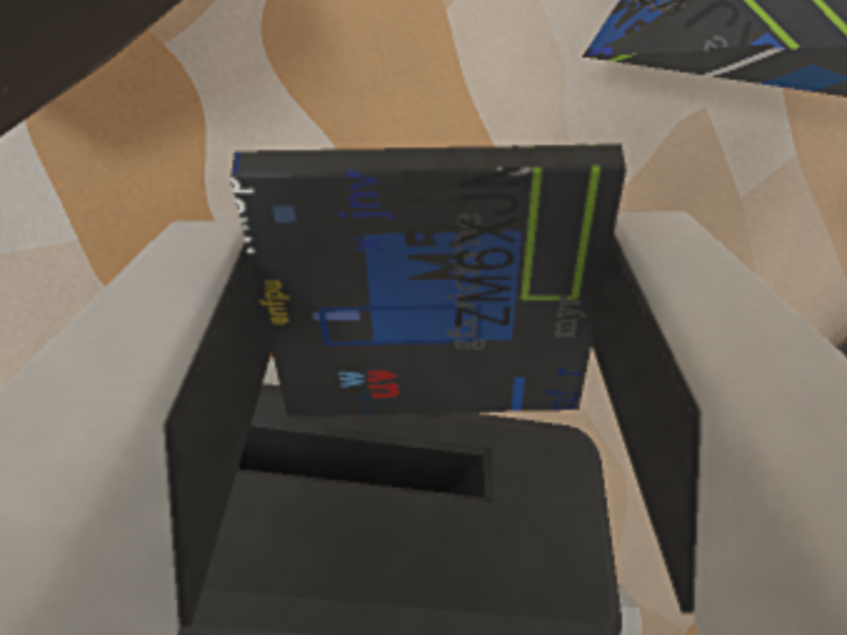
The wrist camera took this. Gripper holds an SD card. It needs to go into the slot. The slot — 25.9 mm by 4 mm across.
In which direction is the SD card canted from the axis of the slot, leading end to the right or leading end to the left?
right

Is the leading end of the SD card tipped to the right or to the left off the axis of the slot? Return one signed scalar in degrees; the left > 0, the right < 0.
-20

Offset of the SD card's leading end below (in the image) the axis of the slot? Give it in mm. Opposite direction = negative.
0

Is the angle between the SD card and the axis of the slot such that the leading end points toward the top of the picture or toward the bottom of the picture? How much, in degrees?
1° down

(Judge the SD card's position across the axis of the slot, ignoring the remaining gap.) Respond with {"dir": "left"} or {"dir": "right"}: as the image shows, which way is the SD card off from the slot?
{"dir": "right"}

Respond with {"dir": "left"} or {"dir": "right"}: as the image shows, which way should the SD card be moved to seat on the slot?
{"dir": "left"}

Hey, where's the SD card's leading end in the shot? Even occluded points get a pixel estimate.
(433, 402)

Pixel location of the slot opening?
(355, 457)

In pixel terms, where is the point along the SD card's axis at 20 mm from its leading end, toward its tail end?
(430, 268)

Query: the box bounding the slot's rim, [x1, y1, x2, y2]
[211, 418, 487, 495]

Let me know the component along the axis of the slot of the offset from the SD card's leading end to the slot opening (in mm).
14

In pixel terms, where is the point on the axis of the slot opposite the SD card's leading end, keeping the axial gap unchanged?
(400, 392)

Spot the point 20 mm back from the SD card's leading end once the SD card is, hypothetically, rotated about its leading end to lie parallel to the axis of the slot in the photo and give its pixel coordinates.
(526, 279)

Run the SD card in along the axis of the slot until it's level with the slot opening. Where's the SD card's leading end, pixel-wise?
(384, 466)
